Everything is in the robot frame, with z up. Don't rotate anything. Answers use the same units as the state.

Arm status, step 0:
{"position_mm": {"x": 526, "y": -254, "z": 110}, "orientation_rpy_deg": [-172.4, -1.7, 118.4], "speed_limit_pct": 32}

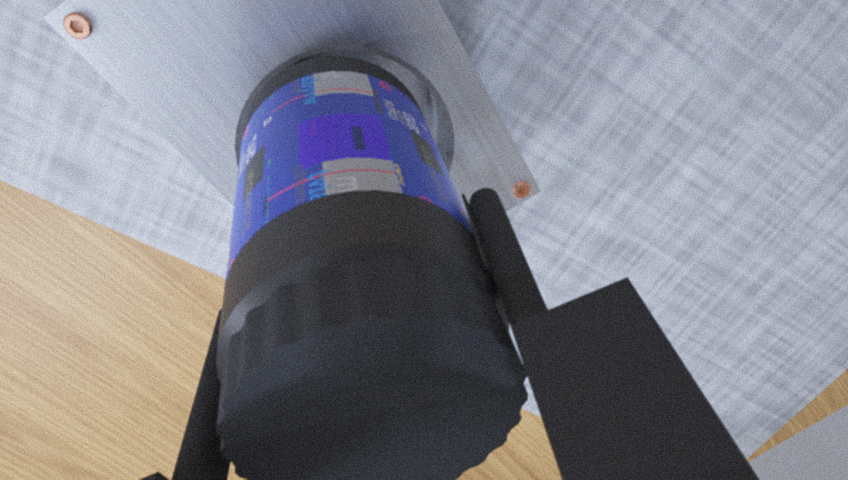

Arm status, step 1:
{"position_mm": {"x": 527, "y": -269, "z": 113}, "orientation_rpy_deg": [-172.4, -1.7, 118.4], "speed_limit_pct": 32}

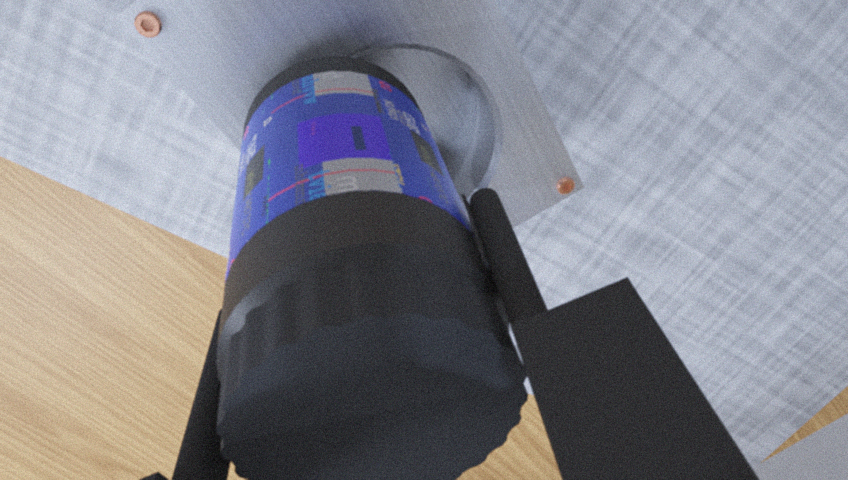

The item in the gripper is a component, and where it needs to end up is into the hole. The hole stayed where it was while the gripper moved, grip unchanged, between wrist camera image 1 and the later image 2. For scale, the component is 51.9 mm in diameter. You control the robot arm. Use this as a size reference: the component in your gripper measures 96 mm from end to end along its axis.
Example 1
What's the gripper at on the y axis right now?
-269 mm

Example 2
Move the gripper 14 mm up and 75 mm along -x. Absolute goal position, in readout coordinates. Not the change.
{"x": 452, "y": -269, "z": 127}
